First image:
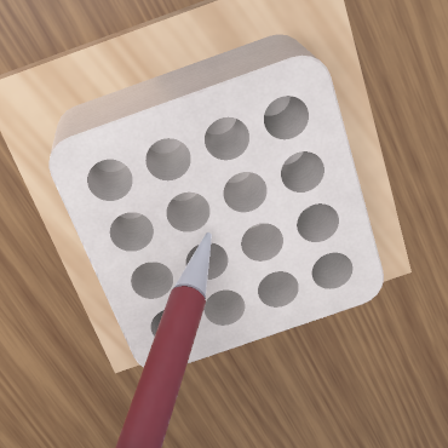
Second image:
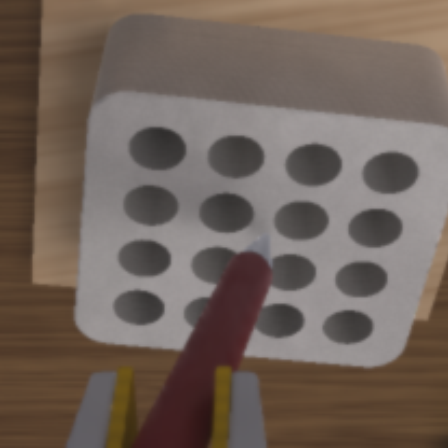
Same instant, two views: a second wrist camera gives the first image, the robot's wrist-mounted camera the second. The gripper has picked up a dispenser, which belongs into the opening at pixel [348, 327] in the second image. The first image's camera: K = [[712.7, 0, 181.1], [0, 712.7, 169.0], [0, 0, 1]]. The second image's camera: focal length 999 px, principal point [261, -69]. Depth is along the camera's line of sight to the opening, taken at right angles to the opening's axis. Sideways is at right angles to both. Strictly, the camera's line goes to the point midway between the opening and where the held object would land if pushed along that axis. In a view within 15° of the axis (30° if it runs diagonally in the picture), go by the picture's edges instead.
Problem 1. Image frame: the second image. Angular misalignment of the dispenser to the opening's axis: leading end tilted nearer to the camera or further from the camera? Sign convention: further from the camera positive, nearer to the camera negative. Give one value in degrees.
28
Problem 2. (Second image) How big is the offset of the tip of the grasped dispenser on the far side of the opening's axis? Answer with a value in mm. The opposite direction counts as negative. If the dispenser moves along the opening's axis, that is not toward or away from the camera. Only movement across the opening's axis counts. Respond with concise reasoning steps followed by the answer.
The second image: leading end at [266, 236], opening at [348, 327]
The first image: leading end at [208, 234], opening at [286, 117]
Let g be the gap along the axis, d the offset away from the second image's camera, and s the offset to the right in the second image
s ≈ -15.1 mm
In the second image it looks -16.8 mm out along the axis: 0.78 g + 0.62 d + 0.03 s = -16.8
In the first image it looks -30.8 mm across the axis (right is positive): 0.99 d + 0.11 s = -30.8
Solving: g = 2.4 mm, d = -29.4 mm
Answer: -29.4
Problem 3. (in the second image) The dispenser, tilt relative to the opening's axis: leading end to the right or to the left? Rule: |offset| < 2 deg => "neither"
Right
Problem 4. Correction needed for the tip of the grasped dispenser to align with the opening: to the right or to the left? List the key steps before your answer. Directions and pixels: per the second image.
Leading end at [266, 236], opening at [348, 327]
Gap along the axis ≈ 2.2 mm
Pushed straight in, it lands at [266, 228]
Its miss has a component of 76.7 px to the left
Scale that way ≈ 5.08 px/mm
Offset = 76.7 / 5.08 = 15.1 mm
Answer: Right
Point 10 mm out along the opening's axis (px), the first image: [296, 132]
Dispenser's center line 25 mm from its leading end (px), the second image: [242, 288]
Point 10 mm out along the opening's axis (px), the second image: [352, 370]
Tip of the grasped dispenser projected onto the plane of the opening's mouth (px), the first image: [207, 230]
